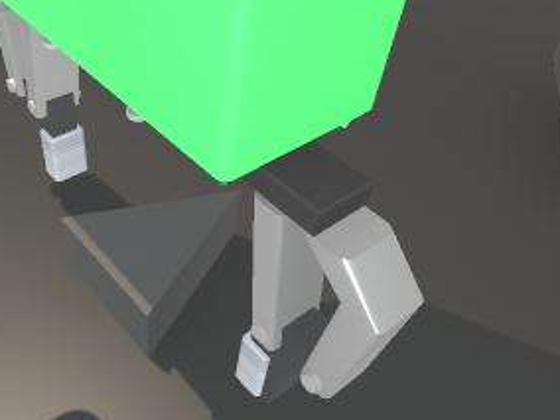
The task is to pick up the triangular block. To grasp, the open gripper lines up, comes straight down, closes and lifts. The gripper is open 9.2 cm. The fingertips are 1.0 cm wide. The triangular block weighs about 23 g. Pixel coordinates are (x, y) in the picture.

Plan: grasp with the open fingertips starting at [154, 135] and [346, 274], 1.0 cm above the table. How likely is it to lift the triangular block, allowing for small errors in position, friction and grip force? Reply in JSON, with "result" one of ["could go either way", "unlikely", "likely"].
{"result": "could go either way"}
